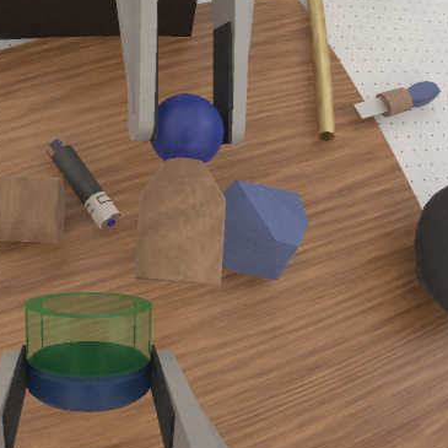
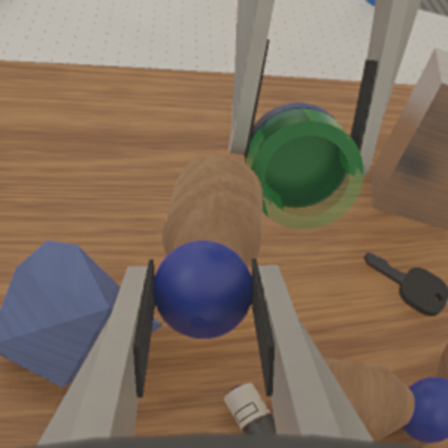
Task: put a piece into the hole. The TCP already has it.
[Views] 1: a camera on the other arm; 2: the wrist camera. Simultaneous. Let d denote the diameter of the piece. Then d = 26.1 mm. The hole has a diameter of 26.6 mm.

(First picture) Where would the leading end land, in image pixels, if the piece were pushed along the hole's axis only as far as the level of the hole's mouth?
(176, 297)
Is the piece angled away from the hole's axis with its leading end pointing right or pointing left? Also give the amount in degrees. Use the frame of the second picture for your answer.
right, 8°
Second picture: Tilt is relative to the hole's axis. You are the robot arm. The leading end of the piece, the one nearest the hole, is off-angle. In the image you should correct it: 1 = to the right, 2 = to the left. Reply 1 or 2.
2
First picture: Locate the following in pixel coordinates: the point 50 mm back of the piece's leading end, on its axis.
(186, 120)
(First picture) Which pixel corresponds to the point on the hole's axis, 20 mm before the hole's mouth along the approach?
(88, 232)
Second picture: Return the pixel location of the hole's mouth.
(307, 177)
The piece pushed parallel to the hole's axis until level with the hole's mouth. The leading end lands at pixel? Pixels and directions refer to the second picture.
(218, 188)
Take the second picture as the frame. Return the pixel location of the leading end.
(218, 193)
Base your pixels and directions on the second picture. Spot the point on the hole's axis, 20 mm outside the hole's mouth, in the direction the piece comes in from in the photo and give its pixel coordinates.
(319, 201)
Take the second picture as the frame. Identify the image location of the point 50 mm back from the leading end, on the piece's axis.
(201, 299)
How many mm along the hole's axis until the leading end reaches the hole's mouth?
4.7 mm
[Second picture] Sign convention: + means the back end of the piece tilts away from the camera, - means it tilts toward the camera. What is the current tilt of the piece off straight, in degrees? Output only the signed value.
+6
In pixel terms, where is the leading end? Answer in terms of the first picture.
(177, 281)
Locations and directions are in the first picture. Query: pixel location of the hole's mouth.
(88, 303)
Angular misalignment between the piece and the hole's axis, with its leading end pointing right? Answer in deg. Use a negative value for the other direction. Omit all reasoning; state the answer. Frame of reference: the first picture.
-4
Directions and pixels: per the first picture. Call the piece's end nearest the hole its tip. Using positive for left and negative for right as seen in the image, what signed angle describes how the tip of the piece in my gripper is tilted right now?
4°
